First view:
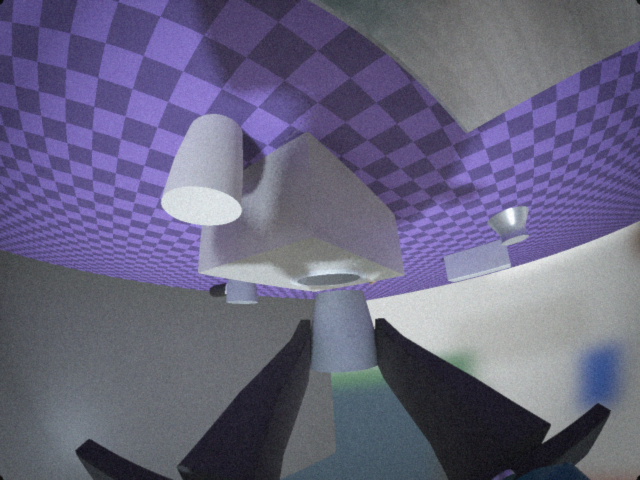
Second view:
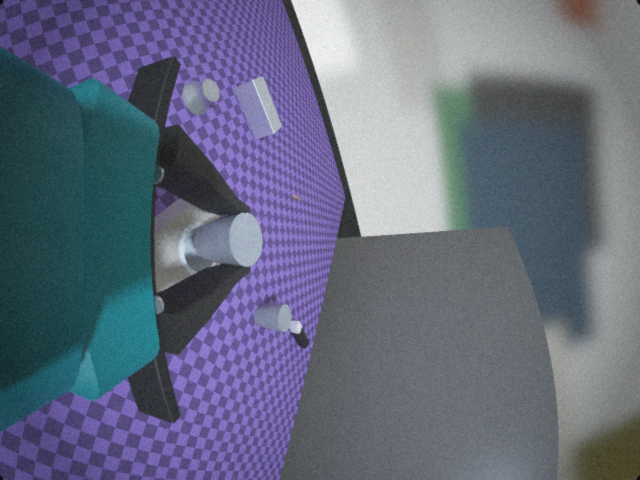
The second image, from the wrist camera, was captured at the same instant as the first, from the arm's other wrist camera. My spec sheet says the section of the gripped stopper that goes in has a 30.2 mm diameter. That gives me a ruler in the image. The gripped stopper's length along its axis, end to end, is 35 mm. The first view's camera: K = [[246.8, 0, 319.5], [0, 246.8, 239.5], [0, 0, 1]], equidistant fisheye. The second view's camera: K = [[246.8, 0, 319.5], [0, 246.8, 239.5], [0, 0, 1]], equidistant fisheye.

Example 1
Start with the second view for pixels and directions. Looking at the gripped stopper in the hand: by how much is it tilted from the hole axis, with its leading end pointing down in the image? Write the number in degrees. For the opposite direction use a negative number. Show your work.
Leading end at (206, 241)
30 mm back along its center line: (240, 239)
If it were straight, that would be at (241, 238)
The difference has a component of 0.9 px down in the image
At about 1.66 px/mm, that's 0.9 / 1.66 = 0.5 mm
Its rear end leans asin(0.5 / 30) = 1° that way, so its leading end points up in the image
So: -1

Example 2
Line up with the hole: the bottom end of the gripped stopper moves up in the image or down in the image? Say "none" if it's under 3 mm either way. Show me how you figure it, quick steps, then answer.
Leading end at (206, 241), hole at (200, 249)
Gap along the axis ≈ 7.1 mm
Pushed straight in, it lands at (199, 242)
Its miss has a component of 7.2 px up in the image
Scale that way ≈ 1.46 px/mm
Offset = 7.2 / 1.46 = 4.9 mm
So: Down

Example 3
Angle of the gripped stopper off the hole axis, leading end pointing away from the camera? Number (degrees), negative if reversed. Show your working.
If it were straight, the gripped stopper would be seen about 44° from end-on
It's seen about 43° from end-on
Its rear end leans 44 - 43 = 1° towards the camera, so its leading end points away from the camera
So: 1
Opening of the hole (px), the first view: (328, 280)
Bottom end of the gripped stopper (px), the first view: (340, 294)
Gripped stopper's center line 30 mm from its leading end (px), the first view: (343, 355)
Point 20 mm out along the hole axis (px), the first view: (331, 321)
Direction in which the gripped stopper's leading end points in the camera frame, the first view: [-0.05, -0.93, 0.36]
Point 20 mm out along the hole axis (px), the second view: (221, 248)
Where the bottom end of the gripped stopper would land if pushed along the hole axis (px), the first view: (338, 279)

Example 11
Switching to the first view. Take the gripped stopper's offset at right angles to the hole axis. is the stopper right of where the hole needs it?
yes
